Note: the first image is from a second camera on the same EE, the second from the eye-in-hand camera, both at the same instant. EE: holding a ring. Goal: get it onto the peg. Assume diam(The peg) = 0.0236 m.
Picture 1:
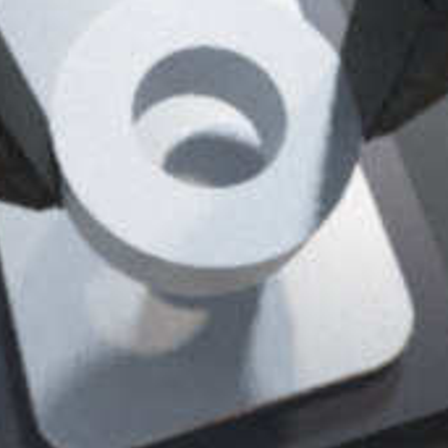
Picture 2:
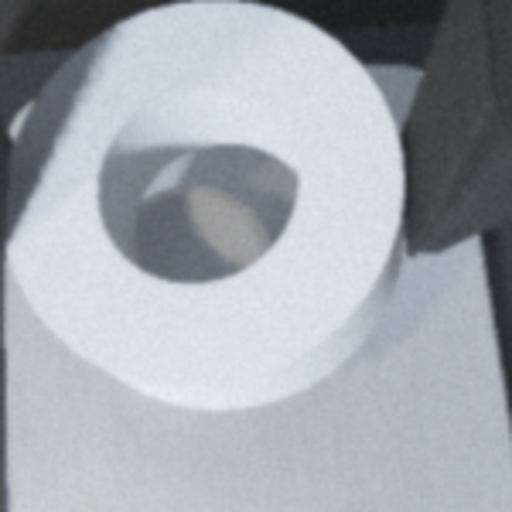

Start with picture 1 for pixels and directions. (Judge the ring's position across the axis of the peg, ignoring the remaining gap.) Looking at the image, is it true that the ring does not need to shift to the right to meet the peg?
No
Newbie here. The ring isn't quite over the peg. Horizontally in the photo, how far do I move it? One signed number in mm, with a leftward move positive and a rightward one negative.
-5 mm
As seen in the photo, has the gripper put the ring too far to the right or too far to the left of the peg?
It has put it too far to the left.
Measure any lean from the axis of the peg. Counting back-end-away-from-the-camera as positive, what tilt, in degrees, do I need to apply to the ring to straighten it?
-3 degrees
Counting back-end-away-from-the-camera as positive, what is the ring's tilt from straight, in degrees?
3 degrees
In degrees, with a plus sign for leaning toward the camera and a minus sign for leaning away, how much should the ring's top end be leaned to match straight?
+3°
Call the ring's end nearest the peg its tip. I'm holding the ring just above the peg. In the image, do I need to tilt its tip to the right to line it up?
Yes
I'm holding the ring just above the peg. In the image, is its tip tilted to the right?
No
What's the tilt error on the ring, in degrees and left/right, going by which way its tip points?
9° left
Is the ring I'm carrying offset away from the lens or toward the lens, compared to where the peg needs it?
It's offset toward the lens.
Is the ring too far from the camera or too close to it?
Too close to the camera, by 1 mm.
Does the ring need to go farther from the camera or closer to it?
Farther from the camera, by 1 mm.
